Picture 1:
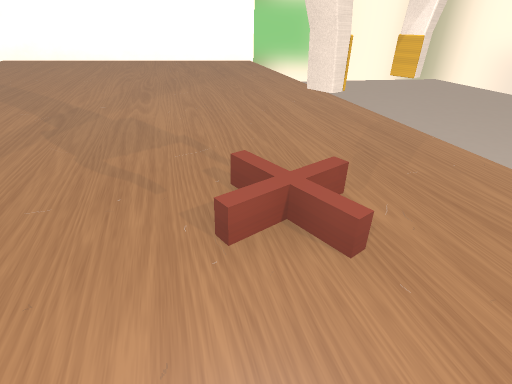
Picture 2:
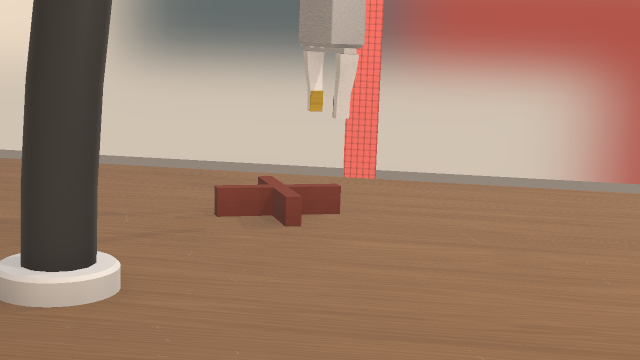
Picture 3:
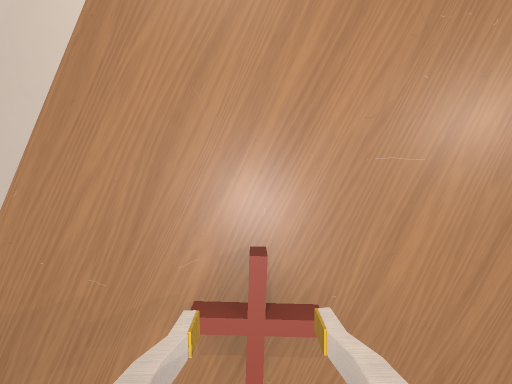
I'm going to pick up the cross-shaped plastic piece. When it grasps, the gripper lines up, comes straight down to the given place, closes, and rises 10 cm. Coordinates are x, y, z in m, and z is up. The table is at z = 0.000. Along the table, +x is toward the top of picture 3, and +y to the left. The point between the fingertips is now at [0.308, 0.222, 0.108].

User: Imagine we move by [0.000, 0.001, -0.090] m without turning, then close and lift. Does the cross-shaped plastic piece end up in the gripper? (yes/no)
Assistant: yes

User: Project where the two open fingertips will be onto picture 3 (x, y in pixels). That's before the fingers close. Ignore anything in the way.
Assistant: [217, 268] and [292, 266]

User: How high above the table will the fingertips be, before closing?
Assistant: 0.018 m
